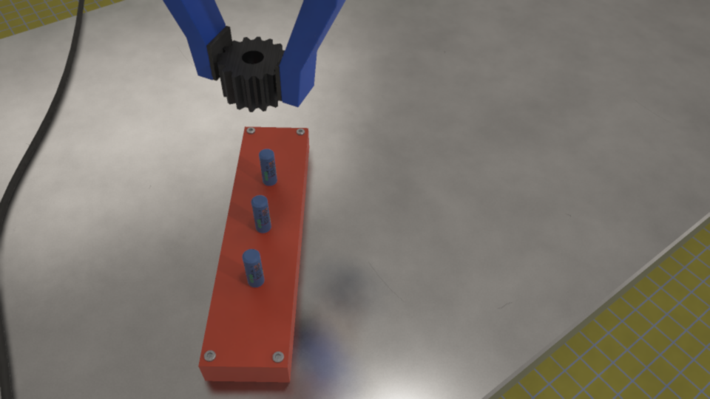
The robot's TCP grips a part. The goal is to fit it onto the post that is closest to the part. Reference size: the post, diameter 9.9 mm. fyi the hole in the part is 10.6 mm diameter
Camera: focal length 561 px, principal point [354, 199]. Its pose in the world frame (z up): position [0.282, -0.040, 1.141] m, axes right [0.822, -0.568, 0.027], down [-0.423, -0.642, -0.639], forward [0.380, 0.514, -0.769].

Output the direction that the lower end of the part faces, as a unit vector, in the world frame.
[-0.01, 0.02, -1.00]
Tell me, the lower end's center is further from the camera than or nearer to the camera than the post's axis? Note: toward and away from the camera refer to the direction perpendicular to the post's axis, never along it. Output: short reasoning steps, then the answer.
Lower end at [256, 89], post at [259, 200]
Gap along the axis ≈ 78.1 mm
Pushed straight on, it lands at [270, 189]
Its miss has a component of 8.5 px further from the camera
Scale that way ≈ 1.24 px/mm
Offset = 8.5 / 1.24 = 6.9 mm
=> Further
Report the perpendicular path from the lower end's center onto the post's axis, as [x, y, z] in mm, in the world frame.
[-9.7, -3.4, 0.0]
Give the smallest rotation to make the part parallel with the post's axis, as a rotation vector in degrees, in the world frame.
[-1, 0, 0]
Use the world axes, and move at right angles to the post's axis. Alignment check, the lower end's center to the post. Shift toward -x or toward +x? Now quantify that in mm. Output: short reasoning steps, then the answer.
Move to the right ≈ -7.7 mm, along [0.92, -0.38, 0.00]
Move further from the camera ≈ -6.8 mm, along [0.38, 0.92, 0.00]
x: -7.7 × 0.92 + -6.8 × 0.38 = -9.7 mm
=> -x, 9.7 mm
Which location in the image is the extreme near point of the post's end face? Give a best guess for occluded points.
[259, 204]
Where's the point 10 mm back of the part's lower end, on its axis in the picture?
[254, 73]
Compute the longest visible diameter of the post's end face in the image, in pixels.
13 px
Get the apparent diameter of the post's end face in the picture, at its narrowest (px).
9 px
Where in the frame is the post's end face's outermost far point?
[258, 195]
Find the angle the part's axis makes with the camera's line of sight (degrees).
50 degrees
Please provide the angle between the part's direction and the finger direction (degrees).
0 degrees
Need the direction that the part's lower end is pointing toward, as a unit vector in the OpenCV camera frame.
[-0.04, 0.63, 0.77]
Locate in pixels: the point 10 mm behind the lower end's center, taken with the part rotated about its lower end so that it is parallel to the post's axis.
[254, 73]
